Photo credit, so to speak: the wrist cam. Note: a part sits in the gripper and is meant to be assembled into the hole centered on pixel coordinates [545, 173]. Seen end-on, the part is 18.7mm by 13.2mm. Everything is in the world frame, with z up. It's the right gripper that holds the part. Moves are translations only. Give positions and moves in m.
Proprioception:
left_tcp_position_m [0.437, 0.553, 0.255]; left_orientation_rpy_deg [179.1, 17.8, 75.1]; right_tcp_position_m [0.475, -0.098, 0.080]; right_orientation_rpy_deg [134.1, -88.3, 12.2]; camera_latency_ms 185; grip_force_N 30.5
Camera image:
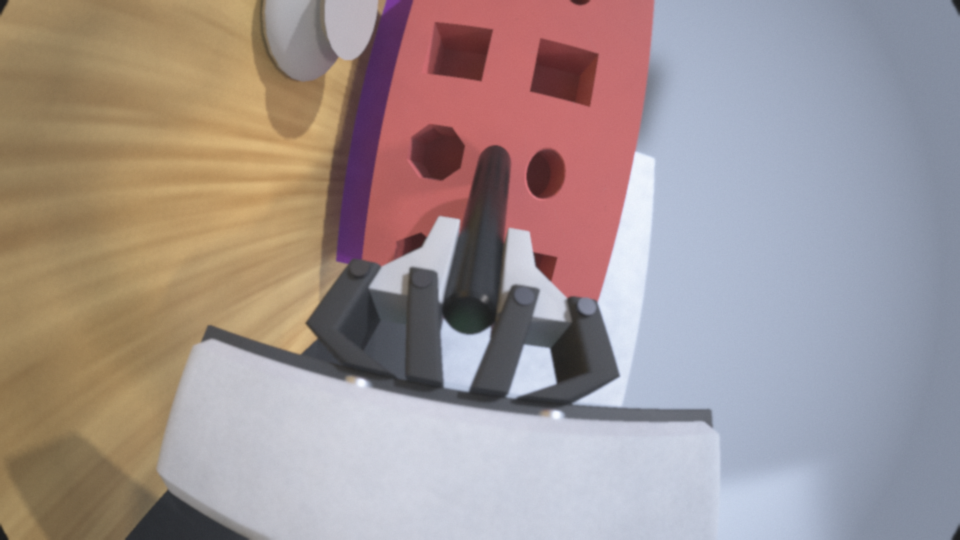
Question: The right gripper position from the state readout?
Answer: [0.475, -0.098, 0.080]
